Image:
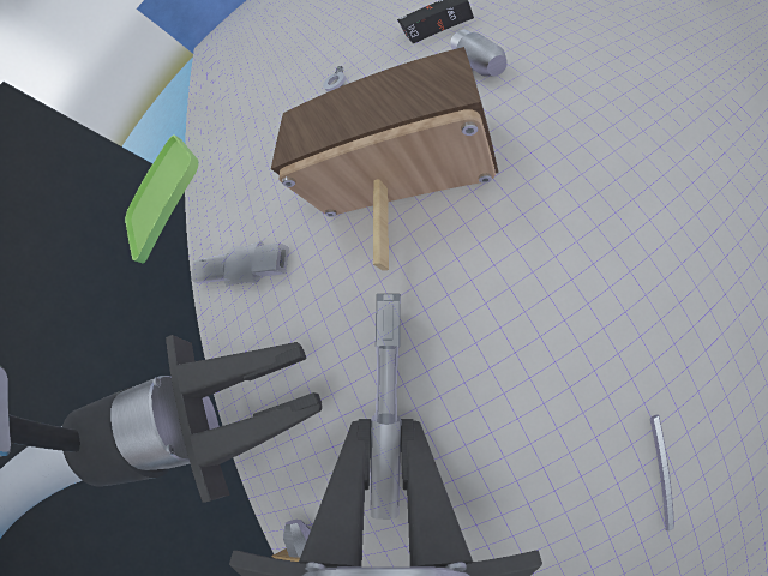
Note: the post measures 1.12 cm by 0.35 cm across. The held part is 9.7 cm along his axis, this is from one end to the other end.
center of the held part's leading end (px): (388, 297)
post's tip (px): (381, 267)
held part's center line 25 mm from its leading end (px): (387, 354)
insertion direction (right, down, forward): [-0.01, -0.96, 0.27]
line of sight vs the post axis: 71°
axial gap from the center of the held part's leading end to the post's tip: 13.6 mm
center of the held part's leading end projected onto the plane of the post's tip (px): (387, 268)
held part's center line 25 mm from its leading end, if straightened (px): (389, 354)
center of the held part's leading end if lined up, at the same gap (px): (381, 296)
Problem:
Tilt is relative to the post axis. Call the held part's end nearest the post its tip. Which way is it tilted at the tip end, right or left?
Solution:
right
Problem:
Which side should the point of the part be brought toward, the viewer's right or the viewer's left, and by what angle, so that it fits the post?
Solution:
The viewer's left, 2°
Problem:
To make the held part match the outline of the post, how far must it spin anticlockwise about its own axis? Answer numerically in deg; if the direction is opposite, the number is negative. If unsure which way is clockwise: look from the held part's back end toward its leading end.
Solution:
24
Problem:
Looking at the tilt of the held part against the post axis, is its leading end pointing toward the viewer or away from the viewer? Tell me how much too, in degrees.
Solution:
1° toward
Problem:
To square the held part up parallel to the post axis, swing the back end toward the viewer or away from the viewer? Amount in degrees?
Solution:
1° toward
